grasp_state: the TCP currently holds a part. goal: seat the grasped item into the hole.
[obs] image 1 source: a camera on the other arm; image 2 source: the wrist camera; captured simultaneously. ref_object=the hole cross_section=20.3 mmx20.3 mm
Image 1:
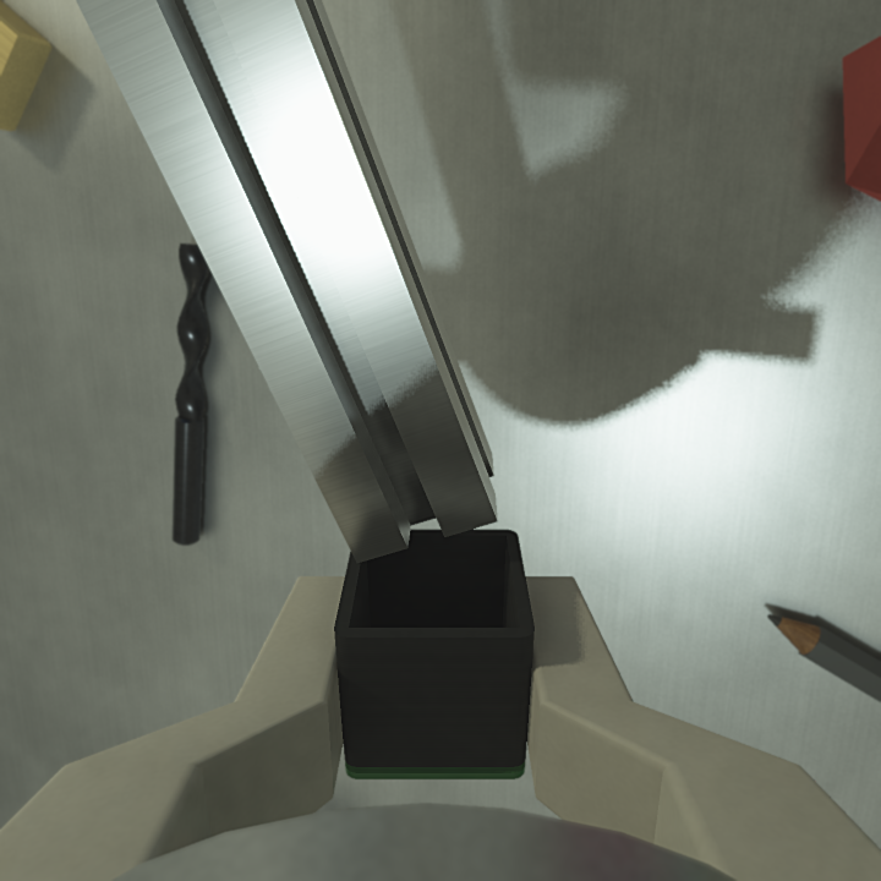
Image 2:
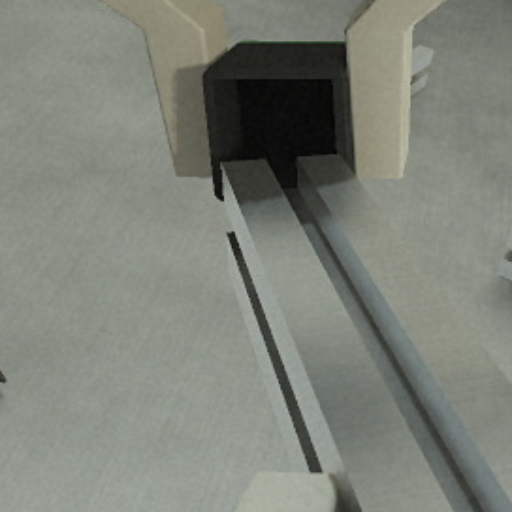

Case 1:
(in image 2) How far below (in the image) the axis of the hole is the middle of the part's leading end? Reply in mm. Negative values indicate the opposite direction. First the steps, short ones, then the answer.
Leading end at [283, 213], hole at [277, 137]
Gap along the axis ≈ 3.7 mm
Pushed straight in, it lands at [287, 205]
Its miss has a component of 68.9 px down in the image
Scale that way ≈ 5.47 px/mm
Offset = 68.9 / 5.47 = 12.6 mm
Answer: 12.6
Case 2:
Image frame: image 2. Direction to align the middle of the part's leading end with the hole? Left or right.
Left
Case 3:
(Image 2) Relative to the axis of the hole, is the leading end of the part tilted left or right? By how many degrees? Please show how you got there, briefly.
Leading end at [283, 213]
50 mm back along its center line: [344, 333]
If it were straight, that would be at [211, 344]
The difference has a component of 129.2 px right
At about 7.49 px/mm, that's 129.2 / 7.49 = 17.2 mm
Its rear end leans asin(17.2 / 50) = 20° that way, so its leading end points left
Answer: 20° left
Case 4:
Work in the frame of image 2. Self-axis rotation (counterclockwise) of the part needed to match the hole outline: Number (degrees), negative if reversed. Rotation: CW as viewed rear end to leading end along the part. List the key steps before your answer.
Across its leading end, its midline runs from [225, 218] to [340, 208]
Matched to the hole, that would run from [225, 219] to [340, 206]
So it's rolled about 2° clockwise
Answer: 2
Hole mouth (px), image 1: [435, 576]
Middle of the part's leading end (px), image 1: [429, 504]
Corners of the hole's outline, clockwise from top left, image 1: [365, 535], [506, 535], [520, 627], [348, 627]
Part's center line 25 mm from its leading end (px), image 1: [362, 349]
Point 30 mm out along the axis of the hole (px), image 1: [434, 358]
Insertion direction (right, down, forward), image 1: [0.00, 0.91, 0.42]
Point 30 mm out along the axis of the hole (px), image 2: [236, 194]
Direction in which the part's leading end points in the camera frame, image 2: [-0.34, -0.37, 0.87]
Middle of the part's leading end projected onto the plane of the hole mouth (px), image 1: [429, 526]
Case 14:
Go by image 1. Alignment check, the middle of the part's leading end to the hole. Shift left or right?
Right
